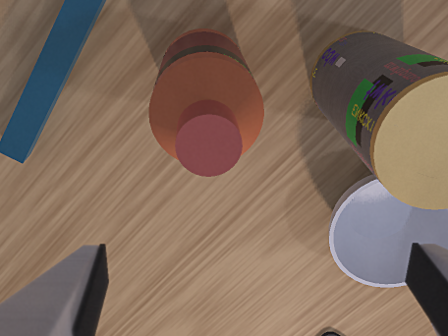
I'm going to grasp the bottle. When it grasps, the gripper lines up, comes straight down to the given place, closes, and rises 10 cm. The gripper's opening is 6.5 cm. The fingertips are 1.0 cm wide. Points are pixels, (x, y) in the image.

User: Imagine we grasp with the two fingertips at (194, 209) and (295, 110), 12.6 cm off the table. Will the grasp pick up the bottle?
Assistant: No.
